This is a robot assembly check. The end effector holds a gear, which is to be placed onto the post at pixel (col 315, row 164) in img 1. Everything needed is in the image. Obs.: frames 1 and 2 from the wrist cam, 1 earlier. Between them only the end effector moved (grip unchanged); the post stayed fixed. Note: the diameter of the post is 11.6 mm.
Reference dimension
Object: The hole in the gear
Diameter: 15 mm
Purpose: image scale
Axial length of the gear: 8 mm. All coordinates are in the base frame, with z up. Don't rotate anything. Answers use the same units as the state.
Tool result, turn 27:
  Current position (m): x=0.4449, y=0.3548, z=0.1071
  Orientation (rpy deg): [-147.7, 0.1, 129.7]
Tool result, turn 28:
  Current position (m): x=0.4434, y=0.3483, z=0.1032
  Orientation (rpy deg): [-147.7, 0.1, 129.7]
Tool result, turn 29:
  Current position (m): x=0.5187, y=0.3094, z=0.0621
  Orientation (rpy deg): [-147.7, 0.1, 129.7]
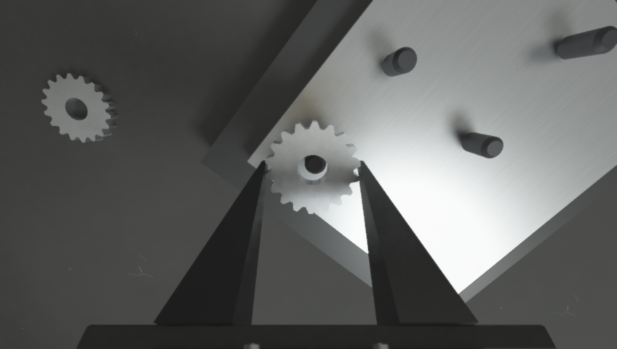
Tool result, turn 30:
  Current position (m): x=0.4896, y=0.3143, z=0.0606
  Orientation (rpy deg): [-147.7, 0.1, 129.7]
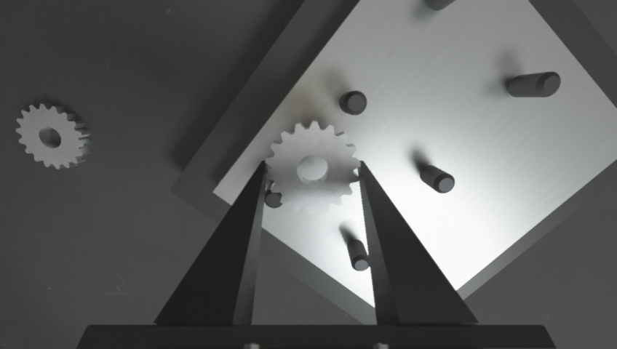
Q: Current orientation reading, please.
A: [-147.7, 0.1, 129.7]
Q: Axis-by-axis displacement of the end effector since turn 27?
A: x=0.0447, y=-0.0405, z=-0.0465
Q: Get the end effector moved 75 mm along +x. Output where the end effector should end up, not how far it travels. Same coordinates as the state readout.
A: x=0.5646, y=0.3143, z=0.0606
